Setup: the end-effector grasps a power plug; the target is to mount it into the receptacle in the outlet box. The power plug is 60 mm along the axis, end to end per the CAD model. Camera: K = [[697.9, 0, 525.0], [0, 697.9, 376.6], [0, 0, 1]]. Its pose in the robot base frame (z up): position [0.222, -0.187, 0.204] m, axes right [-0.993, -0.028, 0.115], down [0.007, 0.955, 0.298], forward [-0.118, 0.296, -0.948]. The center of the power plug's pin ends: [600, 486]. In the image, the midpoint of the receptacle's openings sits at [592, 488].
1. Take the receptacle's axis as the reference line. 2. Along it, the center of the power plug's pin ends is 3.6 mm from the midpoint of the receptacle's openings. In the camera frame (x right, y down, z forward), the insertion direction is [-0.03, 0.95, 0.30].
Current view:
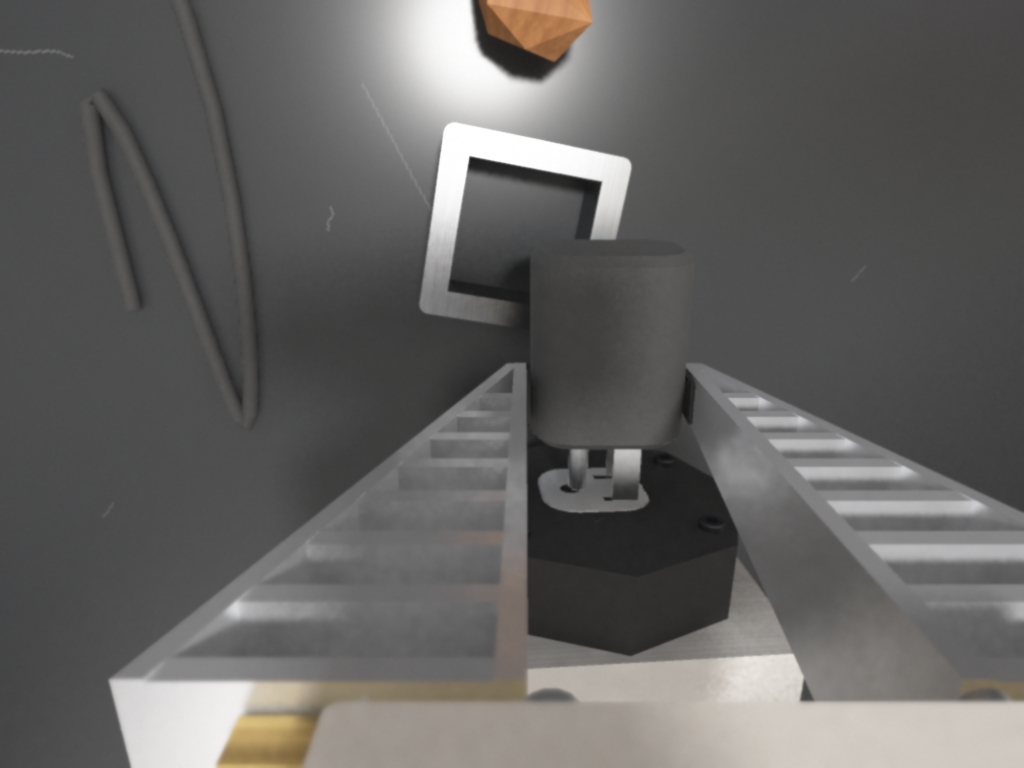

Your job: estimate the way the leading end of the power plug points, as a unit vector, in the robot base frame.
[-0.03, 1.00, -0.04]
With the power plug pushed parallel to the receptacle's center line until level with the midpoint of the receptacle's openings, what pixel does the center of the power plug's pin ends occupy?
[600, 499]
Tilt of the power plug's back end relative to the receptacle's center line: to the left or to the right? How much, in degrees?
Left, 1 degree
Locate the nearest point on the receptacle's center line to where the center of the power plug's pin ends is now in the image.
[592, 475]
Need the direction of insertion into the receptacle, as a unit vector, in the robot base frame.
[0.00, 1.00, 0.00]
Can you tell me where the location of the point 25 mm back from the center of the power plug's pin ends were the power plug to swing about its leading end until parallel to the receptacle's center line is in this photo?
[607, 392]
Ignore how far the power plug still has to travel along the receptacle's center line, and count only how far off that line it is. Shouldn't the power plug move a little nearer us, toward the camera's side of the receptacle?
No
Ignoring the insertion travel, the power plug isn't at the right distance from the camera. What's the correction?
Move it farther from the camera.
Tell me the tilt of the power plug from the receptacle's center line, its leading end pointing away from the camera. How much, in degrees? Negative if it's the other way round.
+3
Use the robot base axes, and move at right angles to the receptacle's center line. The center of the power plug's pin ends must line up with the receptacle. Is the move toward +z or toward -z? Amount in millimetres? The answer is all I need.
-z, 6.7 mm
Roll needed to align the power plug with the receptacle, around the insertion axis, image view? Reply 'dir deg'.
ccw 7
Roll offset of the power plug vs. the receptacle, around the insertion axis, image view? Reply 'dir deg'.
cw 7
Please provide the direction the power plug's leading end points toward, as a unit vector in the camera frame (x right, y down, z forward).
[0.00, 0.94, 0.34]
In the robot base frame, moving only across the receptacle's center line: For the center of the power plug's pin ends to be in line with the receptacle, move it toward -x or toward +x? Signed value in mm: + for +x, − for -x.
+0.7
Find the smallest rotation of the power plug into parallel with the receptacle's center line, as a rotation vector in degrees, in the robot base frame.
[2, 0, -2]
